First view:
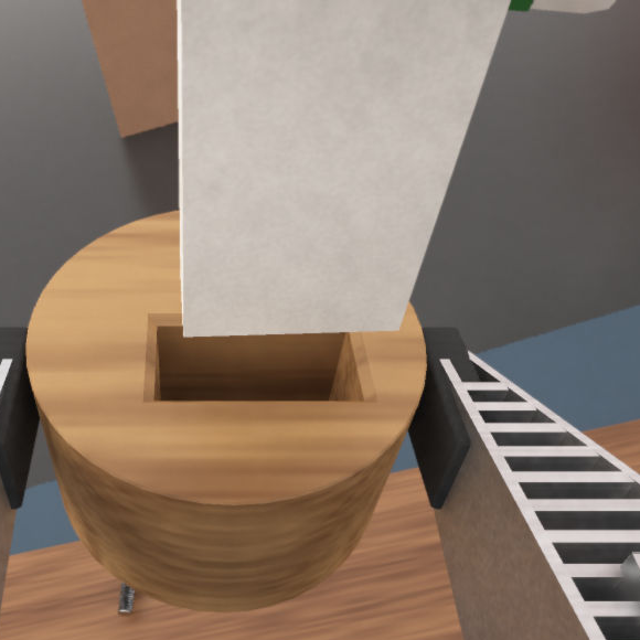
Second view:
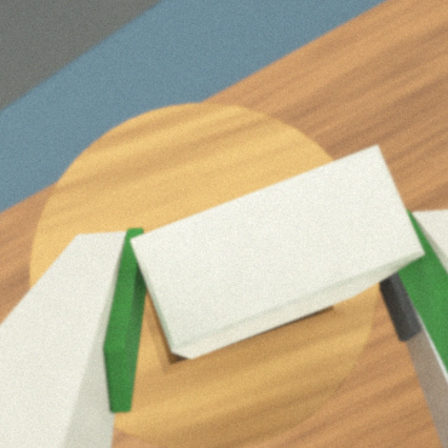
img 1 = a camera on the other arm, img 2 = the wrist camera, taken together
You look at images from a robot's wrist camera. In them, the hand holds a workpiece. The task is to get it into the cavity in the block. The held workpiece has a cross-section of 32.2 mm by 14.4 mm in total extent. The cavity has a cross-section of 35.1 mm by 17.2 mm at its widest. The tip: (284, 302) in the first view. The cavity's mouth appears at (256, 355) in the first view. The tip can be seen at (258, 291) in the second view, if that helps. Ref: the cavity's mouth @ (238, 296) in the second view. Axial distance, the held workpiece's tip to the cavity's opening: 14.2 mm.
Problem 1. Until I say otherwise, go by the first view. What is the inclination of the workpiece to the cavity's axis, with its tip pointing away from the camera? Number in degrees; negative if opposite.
0
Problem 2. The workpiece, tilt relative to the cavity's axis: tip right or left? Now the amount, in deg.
0°
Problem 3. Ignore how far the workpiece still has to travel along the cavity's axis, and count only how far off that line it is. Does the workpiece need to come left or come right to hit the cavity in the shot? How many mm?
Left, 3.5 mm
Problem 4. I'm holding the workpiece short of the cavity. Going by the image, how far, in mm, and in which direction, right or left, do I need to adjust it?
3.5 mm, left
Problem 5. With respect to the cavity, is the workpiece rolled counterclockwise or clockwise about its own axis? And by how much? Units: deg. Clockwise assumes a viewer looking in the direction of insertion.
2° counterclockwise
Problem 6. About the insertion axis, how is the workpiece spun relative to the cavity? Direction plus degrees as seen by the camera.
CCW 2°
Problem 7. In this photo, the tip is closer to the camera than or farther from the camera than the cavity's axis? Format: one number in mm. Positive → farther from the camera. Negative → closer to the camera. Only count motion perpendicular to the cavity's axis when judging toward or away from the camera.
-0.8
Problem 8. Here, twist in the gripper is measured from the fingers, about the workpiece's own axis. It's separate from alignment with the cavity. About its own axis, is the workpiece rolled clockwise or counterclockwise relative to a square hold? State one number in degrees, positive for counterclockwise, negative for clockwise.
17
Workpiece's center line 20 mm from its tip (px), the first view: (300, 197)
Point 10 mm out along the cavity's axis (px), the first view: (260, 315)
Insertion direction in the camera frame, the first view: [0.00, 0.68, 0.73]
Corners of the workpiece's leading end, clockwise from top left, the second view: (168, 288), (321, 229), (348, 294), (193, 354)
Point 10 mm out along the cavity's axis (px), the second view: (238, 292)
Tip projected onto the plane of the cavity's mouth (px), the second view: (255, 297)
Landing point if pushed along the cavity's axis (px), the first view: (275, 361)
